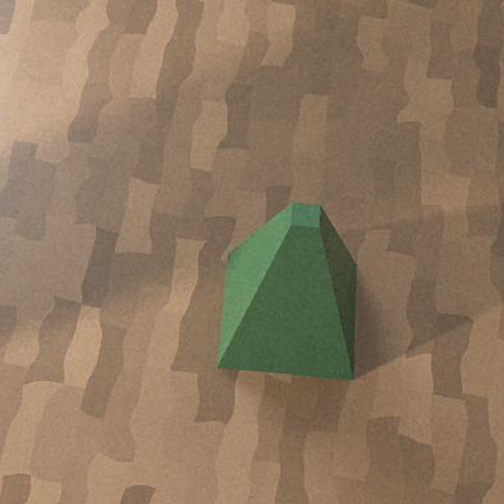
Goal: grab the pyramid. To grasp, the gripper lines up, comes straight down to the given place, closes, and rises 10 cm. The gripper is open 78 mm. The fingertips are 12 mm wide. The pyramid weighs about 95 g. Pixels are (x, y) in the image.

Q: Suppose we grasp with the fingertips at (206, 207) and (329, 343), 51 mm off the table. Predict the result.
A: It slips out as the fingers close.
